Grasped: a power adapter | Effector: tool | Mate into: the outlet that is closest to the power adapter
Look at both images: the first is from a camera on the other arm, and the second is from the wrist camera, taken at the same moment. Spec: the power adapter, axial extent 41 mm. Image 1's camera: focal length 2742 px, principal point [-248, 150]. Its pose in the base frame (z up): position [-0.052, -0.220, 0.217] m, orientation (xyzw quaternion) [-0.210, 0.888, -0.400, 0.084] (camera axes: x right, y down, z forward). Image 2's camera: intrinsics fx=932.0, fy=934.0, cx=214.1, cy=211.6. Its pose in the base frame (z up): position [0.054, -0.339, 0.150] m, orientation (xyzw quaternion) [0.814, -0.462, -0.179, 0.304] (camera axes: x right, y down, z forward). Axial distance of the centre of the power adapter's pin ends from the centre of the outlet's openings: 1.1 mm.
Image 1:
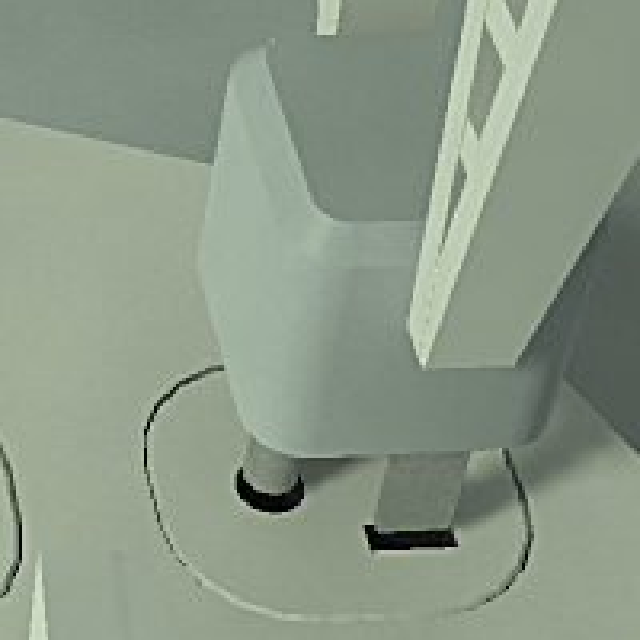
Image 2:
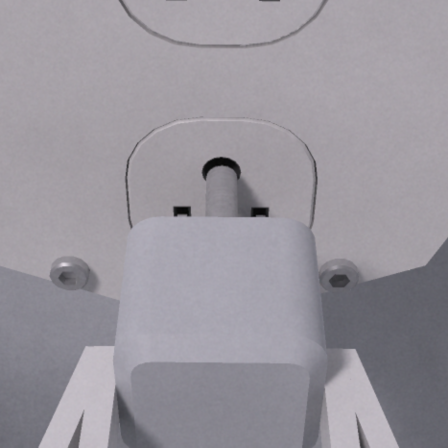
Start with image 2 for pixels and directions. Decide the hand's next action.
It's lined up and straight, so guide it straight in.
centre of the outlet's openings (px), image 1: [335, 483]
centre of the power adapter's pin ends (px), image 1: [334, 474]
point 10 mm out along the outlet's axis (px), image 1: [354, 406]
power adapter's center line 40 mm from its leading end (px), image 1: [417, 133]
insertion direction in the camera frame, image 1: [-0.02, 0.75, 0.67]
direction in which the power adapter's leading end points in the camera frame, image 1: [-0.02, 0.75, 0.67]
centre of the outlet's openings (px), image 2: [221, 200]
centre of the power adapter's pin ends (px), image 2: [221, 204]
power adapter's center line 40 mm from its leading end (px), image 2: [219, 408]
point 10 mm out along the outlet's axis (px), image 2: [220, 243]
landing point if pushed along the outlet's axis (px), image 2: [221, 199]
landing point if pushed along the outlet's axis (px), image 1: [332, 483]
